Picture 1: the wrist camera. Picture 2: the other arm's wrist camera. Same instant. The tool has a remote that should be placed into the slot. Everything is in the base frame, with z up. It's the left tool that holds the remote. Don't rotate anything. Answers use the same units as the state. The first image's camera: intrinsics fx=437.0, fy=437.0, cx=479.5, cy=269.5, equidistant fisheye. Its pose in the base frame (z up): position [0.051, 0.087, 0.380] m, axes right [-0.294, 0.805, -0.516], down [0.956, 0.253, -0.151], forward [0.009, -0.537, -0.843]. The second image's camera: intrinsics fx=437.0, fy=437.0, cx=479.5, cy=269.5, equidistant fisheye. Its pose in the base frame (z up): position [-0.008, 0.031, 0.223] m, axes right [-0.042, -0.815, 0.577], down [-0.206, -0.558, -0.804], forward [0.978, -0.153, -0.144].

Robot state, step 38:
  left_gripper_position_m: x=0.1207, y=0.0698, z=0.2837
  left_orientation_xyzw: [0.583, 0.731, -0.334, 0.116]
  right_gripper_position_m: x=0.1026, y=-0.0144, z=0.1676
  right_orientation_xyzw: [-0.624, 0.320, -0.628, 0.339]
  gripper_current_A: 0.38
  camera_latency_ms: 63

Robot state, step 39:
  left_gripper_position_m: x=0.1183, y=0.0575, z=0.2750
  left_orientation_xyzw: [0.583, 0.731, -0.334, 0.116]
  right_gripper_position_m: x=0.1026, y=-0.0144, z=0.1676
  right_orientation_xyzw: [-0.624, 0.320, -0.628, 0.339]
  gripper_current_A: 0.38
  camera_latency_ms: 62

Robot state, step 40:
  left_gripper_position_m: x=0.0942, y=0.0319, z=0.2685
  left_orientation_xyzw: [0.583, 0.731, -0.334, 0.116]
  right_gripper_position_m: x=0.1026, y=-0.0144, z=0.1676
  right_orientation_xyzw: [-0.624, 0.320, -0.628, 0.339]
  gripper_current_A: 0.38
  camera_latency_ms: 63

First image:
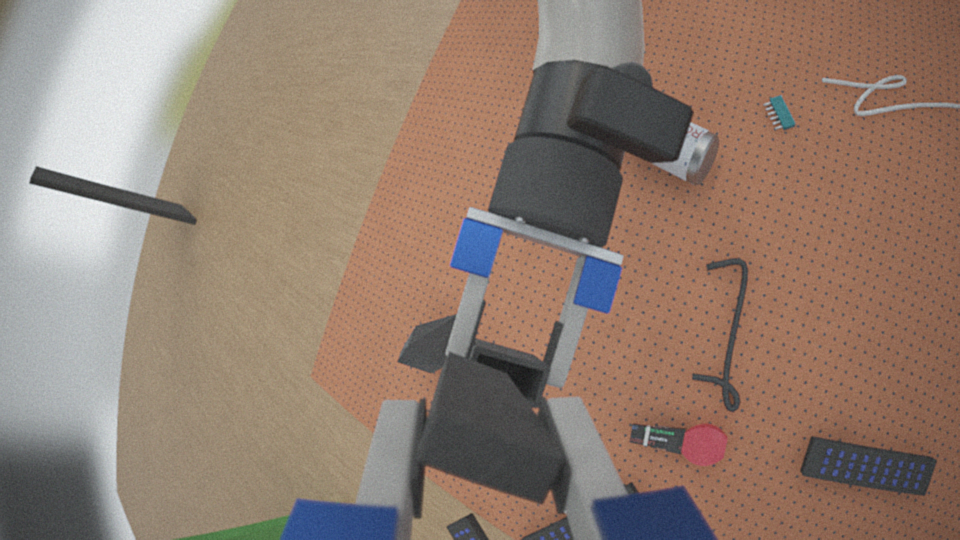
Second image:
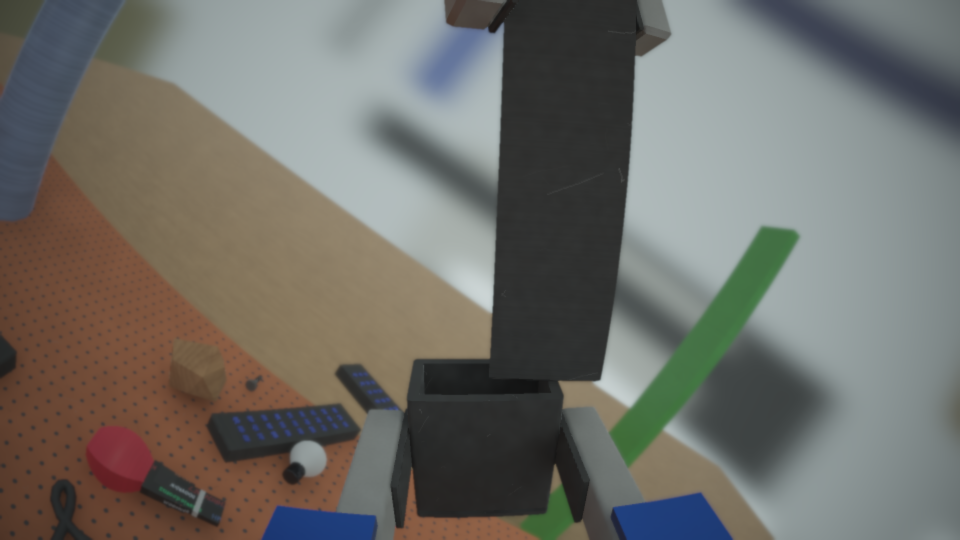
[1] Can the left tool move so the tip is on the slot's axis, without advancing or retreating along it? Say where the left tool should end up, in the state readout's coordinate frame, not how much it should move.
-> x=0.0914, y=0.0460, z=0.2586
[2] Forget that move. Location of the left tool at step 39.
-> x=0.1183, y=0.0575, z=0.2750
